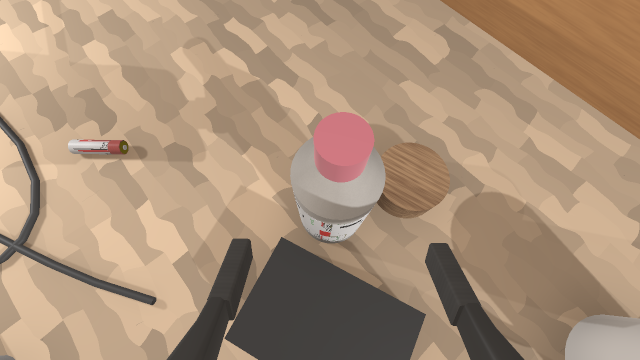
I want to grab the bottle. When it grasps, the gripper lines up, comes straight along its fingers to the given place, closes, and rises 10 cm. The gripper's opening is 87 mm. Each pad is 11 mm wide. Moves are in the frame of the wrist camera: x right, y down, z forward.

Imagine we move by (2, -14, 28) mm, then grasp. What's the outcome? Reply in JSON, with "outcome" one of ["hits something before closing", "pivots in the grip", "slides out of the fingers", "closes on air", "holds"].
{"outcome": "slides out of the fingers"}

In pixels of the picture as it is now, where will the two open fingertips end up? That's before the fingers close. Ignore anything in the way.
(267, 214) and (413, 217)

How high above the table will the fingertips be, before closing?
95 mm
